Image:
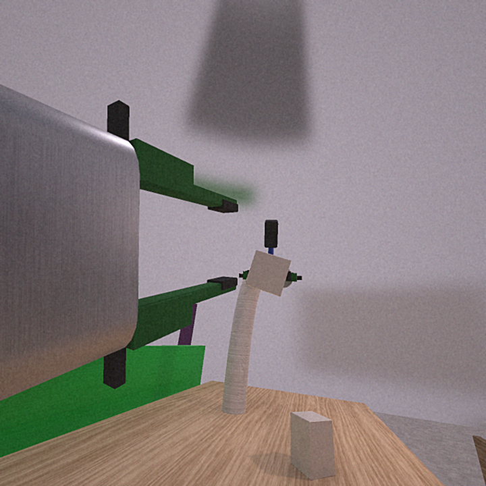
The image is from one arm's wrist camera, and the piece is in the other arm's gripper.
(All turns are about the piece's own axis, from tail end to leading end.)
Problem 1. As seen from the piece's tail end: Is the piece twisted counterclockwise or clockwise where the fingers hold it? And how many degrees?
counterclockwise, 16°
